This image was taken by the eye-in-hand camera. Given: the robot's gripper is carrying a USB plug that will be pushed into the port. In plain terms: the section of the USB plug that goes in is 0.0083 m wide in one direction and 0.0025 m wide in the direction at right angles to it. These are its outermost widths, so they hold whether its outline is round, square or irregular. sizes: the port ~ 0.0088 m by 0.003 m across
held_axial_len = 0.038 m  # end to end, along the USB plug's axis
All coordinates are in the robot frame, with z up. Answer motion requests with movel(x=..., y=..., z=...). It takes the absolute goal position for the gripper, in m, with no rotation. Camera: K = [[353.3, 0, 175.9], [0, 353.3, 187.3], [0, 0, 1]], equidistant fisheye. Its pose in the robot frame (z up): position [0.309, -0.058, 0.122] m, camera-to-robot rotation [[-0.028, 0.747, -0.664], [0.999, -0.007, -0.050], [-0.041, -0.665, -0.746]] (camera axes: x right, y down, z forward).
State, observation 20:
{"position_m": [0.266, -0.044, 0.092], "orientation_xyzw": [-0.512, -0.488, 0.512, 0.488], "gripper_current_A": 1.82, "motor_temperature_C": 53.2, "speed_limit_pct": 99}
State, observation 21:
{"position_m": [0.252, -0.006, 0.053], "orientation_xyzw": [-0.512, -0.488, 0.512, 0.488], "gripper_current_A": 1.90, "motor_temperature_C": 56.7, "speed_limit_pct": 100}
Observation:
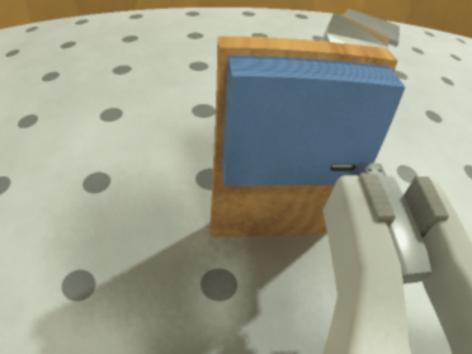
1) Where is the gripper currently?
[0.252, -0.006, 0.053]
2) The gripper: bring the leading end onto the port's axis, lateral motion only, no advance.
movel(x=0.252, y=-0.014, z=0.051)
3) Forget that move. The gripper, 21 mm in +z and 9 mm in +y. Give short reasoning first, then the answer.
Now at [0.252, -0.006, 0.053]
Move by [0.000, 0.009, 0.021]
x: 0.252 + 0.000 = 0.252
y: -0.006 + 0.009 = 0.003
z: 0.053 + 0.021 = 0.074
=> movel(x=0.252, y=0.003, z=0.074)
